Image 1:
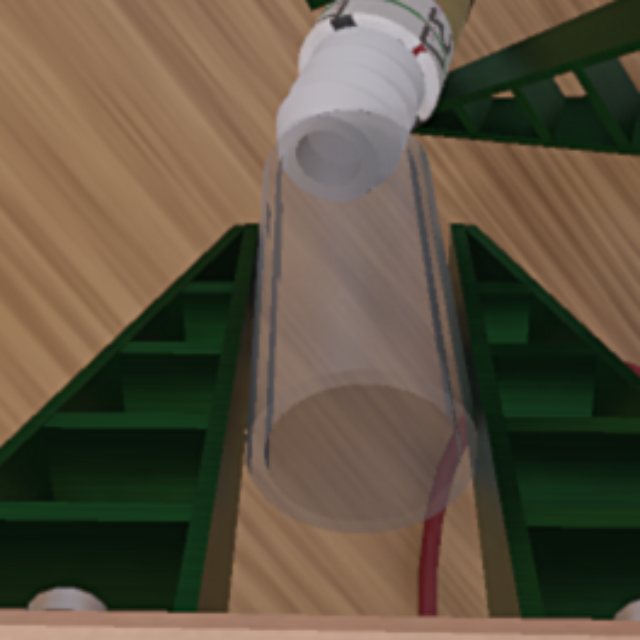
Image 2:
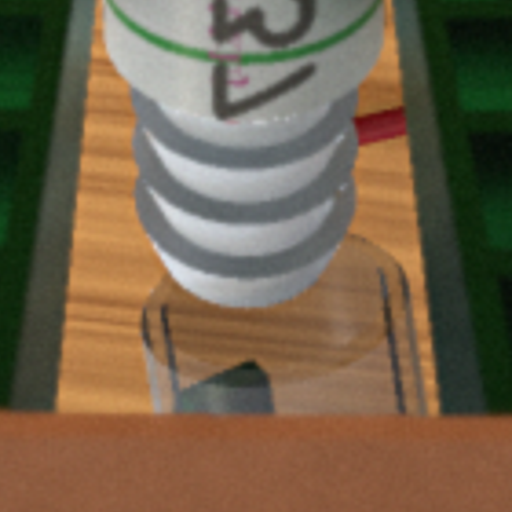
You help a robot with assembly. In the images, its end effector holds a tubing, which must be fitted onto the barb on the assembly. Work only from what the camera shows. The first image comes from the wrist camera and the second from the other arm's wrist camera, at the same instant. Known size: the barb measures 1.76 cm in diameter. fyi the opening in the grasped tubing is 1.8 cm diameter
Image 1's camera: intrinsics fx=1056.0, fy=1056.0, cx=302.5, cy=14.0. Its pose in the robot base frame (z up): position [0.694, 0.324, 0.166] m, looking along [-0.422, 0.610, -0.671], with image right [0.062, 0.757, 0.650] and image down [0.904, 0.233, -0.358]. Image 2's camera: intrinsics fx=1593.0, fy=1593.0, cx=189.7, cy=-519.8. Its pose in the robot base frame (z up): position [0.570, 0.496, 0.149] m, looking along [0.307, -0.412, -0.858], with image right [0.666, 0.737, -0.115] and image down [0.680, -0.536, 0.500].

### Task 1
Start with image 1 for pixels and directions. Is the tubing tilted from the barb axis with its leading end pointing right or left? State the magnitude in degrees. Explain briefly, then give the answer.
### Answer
Leading end at (347, 179)
30 mm back along its center line: (357, 355)
If it were straight, that would be at (269, 352)
The difference has a component of 79.5 px right
At about 9.85 px/mm, that's 79.5 / 9.85 = 8.1 mm
Its back end leans asin(8.1 / 30) = 16° that way, so its leading end points left
Final answer: 16 degrees left
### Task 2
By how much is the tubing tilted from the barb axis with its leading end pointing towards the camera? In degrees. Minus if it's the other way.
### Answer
-8
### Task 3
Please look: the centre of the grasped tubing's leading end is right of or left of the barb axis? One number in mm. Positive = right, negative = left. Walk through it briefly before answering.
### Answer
Leading end at (347, 179), barb at (327, 158)
Gap along the axis ≈ 3.2 mm
Pushed straight on, it lands at (353, 164)
Its miss has a component of 26.0 px right
Scale that way ≈ 7.73 px/mm
Offset = 26.0 / 7.73 = 3.4 mm
Final answer: 3.4
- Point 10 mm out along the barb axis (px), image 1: (304, 206)
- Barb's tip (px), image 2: (245, 238)
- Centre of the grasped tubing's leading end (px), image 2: (273, 297)
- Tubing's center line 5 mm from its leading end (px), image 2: (283, 358)
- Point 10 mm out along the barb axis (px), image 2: (246, 335)
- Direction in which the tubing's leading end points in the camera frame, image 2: [-0.15, -0.99, -0.05]
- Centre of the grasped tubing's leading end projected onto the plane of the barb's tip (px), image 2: (273, 265)
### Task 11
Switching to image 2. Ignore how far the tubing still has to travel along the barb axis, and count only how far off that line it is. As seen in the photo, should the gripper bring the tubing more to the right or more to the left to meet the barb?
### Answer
It should bring it more to the left.
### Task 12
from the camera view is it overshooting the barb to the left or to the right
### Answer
to the right
